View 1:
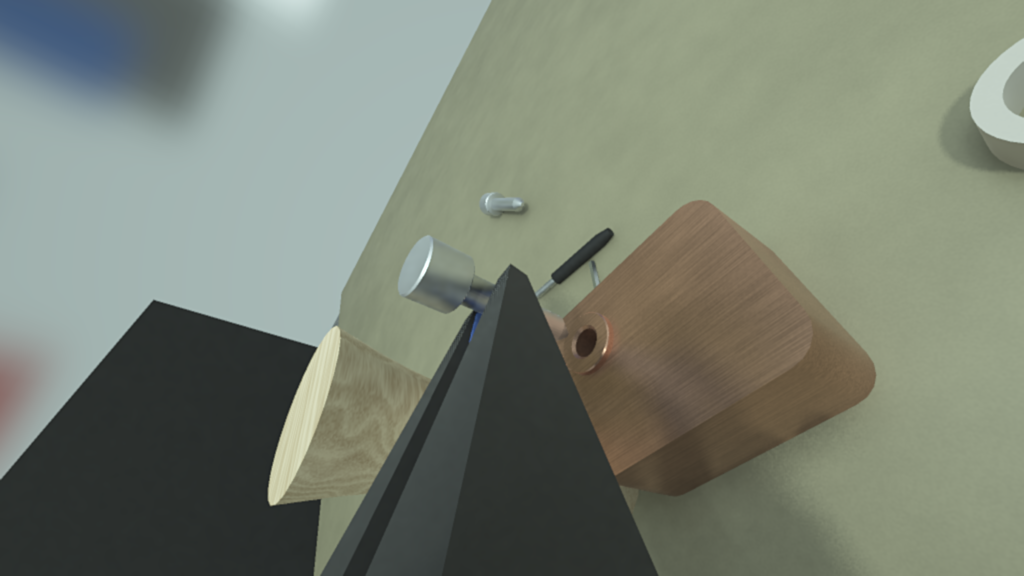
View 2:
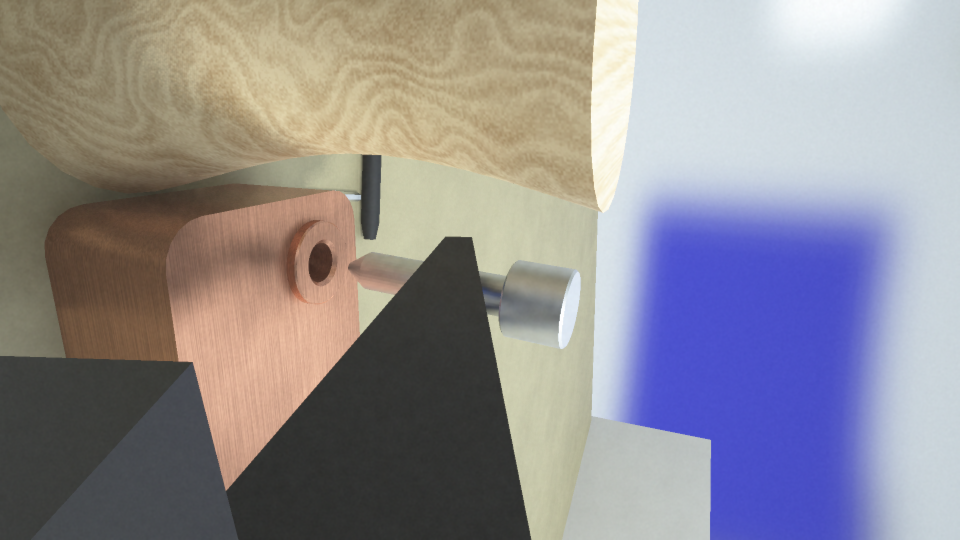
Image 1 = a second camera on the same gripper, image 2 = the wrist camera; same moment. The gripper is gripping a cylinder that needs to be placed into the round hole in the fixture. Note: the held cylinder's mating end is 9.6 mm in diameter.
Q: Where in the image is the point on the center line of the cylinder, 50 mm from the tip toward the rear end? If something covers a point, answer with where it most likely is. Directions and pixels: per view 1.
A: (437, 276)

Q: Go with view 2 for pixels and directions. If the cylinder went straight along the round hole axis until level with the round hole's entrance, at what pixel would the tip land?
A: (322, 263)

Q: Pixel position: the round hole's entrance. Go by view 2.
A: (323, 262)

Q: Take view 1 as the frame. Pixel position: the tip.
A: (565, 334)

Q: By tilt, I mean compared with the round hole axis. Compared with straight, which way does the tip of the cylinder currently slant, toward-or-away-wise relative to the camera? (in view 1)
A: Away from the camera

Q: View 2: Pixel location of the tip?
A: (351, 266)

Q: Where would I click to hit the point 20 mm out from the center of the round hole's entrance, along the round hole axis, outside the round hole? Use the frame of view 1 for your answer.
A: (539, 323)

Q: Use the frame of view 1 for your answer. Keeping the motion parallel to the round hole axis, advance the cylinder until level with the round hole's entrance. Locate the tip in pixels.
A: (584, 342)

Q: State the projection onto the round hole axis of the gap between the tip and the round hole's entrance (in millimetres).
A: 8.6 mm

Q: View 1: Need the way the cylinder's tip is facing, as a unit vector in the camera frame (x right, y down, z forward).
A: [0.77, 0.38, 0.51]

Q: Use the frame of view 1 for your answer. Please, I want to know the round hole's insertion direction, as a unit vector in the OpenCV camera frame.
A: [0.80, 0.36, 0.47]

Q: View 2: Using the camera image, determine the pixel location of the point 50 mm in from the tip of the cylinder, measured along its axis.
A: (538, 303)

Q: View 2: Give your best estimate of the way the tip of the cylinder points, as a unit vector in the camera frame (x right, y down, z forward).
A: [-0.93, -0.17, 0.34]

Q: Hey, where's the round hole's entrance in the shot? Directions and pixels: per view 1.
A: (584, 341)
